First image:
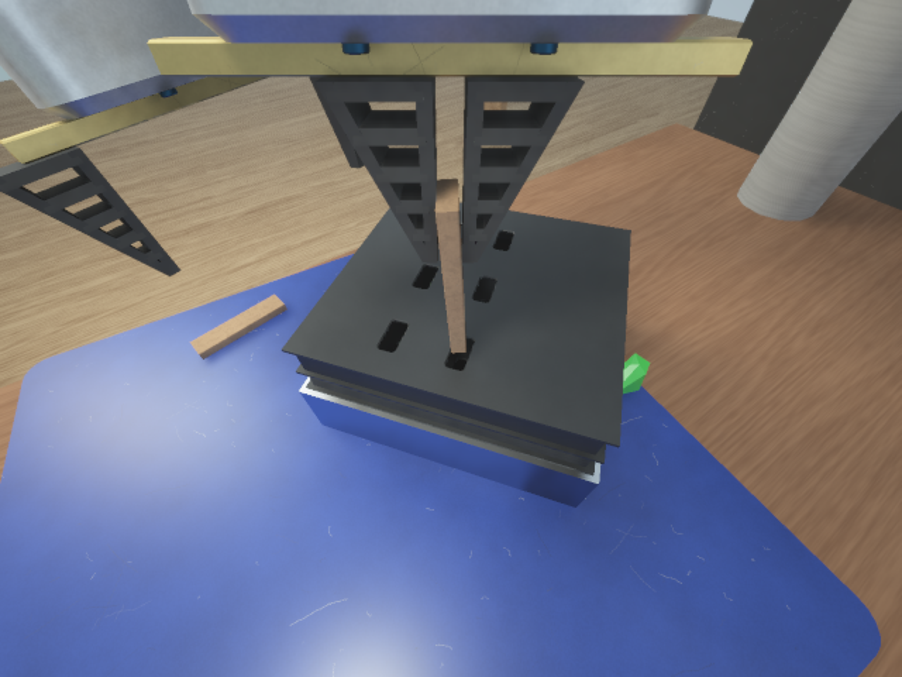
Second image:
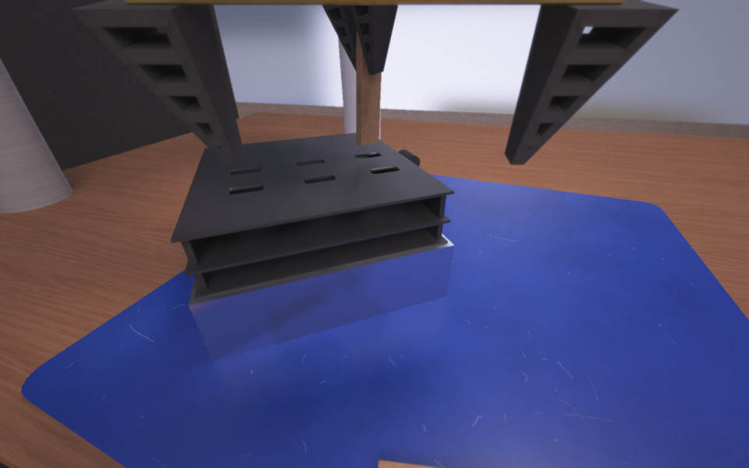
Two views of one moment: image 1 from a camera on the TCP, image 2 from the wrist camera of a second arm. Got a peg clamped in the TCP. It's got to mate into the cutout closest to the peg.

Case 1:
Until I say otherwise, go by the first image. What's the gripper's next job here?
Tilt the peg's back end 3 deg right, pivoting on its tip. Turn it 19 deg clockwise, as seen from its back end. Shift the peg 1 mm to the near side. Then push it straight in.
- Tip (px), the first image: [458, 337]
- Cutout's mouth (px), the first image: [460, 352]
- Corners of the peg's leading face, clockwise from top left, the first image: [450, 322], [465, 322], [466, 352], [451, 353]
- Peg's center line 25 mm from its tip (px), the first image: [454, 292]
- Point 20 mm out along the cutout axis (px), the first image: [460, 319]
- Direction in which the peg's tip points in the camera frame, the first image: [0.07, 0.59, 0.81]
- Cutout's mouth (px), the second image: [368, 155]
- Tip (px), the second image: [367, 143]
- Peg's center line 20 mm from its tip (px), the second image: [368, 110]
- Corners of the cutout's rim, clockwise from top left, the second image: [354, 155], [378, 152], [382, 155], [358, 158]
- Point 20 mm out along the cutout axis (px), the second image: [367, 124]
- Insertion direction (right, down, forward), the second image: [0.01, 0.85, 0.52]
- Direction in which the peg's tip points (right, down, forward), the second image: [-0.04, 0.84, 0.54]
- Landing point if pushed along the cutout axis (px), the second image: [367, 156]
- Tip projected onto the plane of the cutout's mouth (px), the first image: [458, 350]
